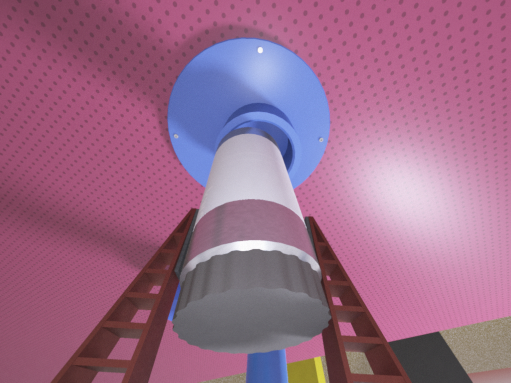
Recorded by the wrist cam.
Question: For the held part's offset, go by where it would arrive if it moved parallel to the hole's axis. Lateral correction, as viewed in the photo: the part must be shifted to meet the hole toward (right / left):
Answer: Right

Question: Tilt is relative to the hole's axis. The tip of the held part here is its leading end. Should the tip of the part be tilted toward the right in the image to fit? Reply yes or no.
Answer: yes

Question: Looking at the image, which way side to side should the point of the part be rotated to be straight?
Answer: Right

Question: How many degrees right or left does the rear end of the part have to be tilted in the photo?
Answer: 4° left.

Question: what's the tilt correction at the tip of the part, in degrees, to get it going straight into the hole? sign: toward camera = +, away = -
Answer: -2°
